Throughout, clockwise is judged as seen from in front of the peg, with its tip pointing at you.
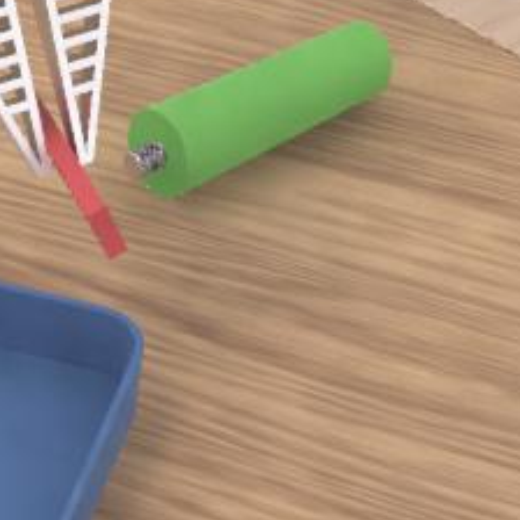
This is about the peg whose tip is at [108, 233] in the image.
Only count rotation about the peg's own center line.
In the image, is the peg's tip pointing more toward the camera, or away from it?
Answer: toward
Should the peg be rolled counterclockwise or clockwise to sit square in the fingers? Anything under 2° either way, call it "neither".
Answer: clockwise
